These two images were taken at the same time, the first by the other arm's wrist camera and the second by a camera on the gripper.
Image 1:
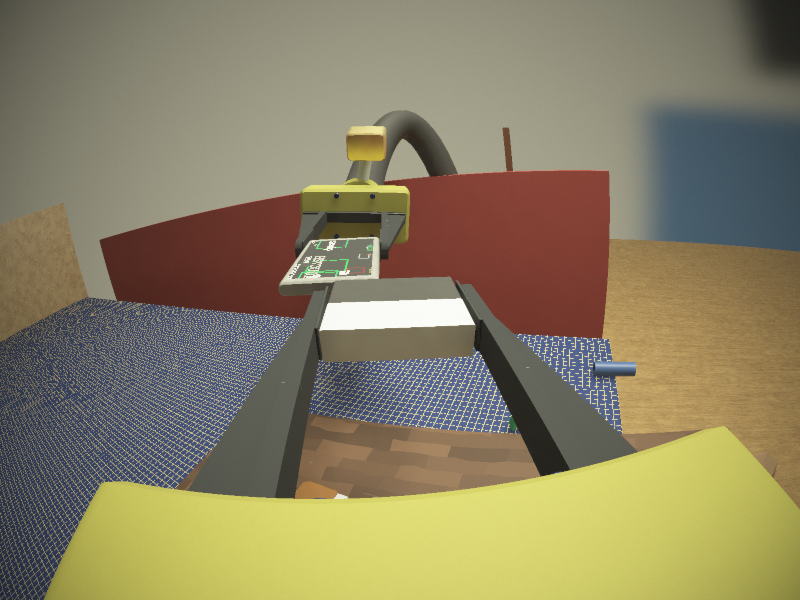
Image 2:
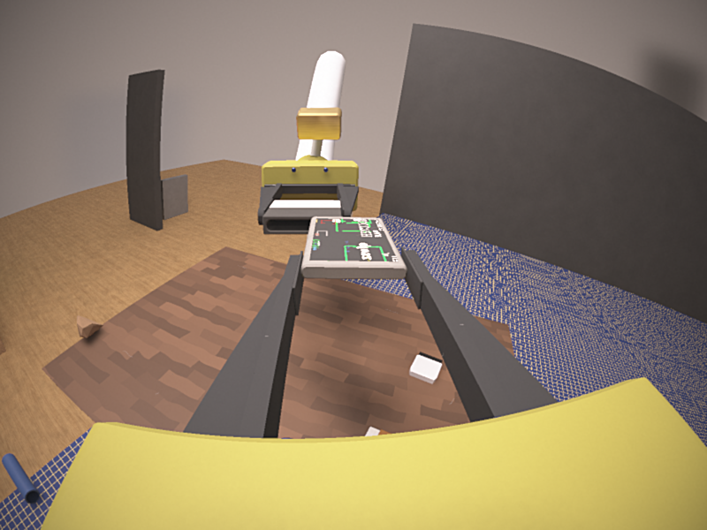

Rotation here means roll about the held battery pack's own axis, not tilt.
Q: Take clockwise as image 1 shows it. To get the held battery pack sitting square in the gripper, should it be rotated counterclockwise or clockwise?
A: Clockwise
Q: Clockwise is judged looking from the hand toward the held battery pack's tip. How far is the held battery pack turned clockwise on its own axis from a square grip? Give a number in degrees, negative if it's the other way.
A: 3.5
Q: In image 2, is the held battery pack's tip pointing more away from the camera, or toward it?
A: Away
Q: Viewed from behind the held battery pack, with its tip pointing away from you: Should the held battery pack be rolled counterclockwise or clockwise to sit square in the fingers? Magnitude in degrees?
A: Counterclockwise, 3.5°
